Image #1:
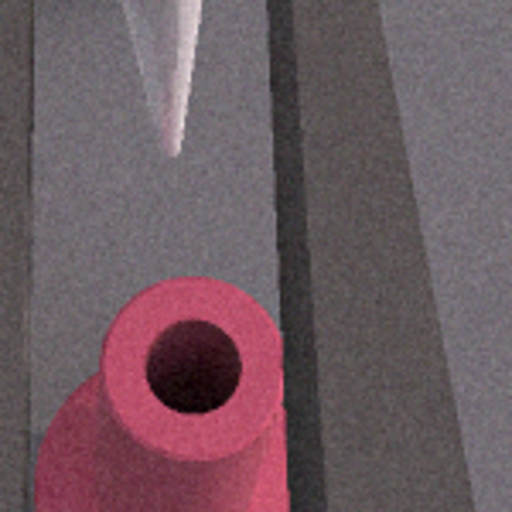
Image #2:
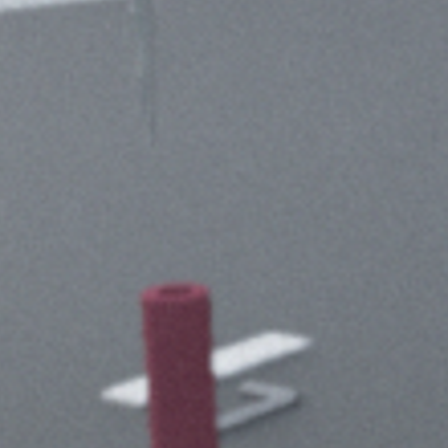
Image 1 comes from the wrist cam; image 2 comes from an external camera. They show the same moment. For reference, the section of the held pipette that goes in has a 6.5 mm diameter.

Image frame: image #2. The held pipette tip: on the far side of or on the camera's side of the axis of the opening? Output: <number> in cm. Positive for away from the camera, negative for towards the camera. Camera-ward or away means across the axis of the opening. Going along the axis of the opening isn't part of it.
-0.75
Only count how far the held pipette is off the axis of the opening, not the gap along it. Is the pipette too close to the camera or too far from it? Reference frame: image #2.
Too close
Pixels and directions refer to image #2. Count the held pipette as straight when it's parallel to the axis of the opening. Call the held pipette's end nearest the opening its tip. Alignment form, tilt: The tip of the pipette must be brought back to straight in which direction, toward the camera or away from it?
The tip must be brought back 3° toward the camera.
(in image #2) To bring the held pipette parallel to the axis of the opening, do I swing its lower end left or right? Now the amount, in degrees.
Right, 1°
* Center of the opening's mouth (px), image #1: (193, 366)
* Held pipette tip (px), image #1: (170, 147)
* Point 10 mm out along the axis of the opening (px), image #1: (198, 337)
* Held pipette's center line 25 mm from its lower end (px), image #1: (163, 20)
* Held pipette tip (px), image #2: (150, 145)
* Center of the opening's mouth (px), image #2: (175, 291)
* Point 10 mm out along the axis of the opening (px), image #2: (172, 242)
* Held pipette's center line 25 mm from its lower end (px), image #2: (144, 19)
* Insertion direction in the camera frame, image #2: [0.08, 0.97, 0.24]
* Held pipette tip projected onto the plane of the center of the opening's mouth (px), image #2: (160, 301)
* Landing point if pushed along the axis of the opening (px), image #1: (158, 263)
